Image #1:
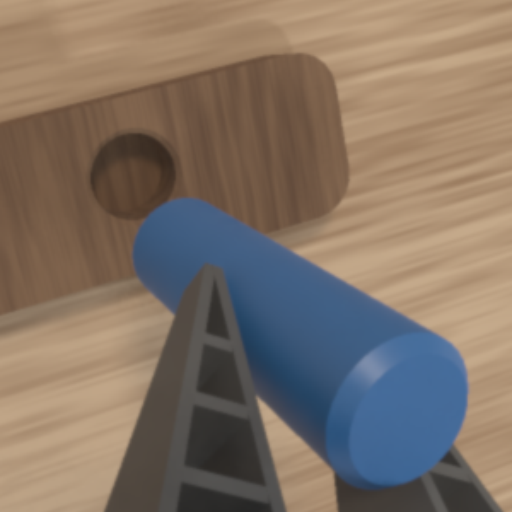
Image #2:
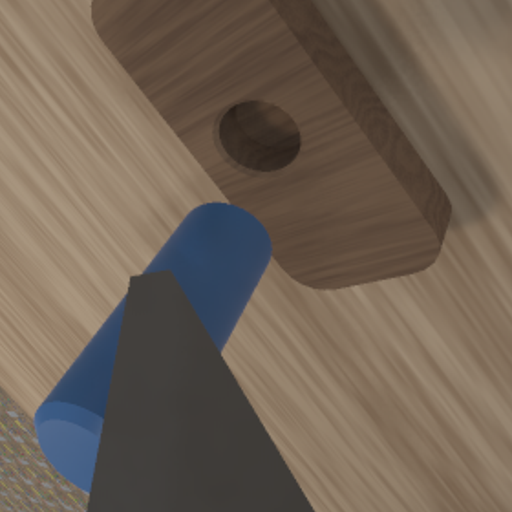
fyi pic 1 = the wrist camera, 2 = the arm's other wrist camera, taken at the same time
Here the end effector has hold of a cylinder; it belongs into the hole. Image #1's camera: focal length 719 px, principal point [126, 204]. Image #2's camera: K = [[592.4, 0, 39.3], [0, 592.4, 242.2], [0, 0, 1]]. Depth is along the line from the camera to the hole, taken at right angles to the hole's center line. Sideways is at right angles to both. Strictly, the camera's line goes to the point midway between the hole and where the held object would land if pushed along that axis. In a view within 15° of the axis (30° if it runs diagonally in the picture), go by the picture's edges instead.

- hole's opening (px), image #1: [135, 177]
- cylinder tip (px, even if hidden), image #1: [177, 245]
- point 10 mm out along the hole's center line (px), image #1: [144, 182]
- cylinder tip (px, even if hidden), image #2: [227, 238]
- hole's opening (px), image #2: [256, 140]
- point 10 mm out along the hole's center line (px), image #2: [243, 158]
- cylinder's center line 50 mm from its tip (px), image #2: [137, 376]
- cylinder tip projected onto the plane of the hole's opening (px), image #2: [287, 140]
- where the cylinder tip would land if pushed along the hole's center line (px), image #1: [126, 209]
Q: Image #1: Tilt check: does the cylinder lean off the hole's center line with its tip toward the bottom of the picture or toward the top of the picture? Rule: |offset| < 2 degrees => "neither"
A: neither
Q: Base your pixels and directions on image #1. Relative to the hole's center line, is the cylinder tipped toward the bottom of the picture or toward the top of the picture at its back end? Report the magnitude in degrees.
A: down, 1 degree
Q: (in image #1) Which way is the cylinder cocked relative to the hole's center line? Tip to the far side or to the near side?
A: near side
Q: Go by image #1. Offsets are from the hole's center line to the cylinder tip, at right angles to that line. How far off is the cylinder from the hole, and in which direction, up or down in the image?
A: 8.5 mm down
